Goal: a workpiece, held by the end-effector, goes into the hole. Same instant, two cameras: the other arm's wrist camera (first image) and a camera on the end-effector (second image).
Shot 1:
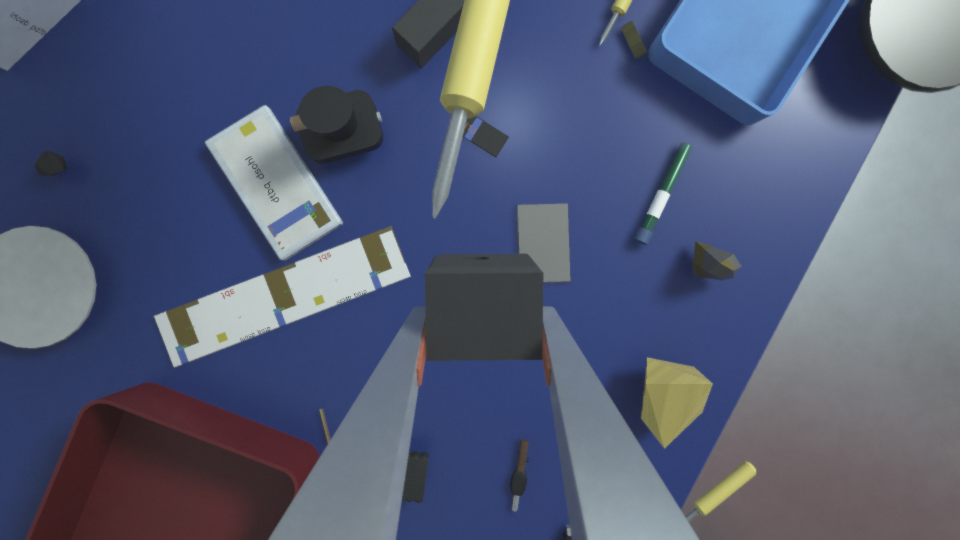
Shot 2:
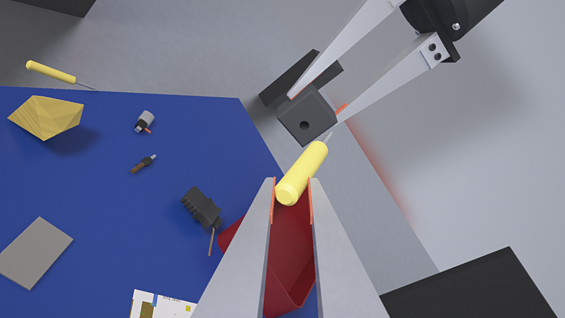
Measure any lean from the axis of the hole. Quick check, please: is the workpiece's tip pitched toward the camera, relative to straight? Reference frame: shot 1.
Yes
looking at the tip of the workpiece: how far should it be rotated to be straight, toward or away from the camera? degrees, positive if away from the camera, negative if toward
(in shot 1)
+15°
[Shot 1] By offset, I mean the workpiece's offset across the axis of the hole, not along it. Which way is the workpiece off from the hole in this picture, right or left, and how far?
Left, 11 mm
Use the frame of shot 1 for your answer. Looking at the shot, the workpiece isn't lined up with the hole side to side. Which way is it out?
Left
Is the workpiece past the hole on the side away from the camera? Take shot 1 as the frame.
No
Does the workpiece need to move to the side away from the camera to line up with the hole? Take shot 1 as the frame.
Yes
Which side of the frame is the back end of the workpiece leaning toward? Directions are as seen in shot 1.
Right
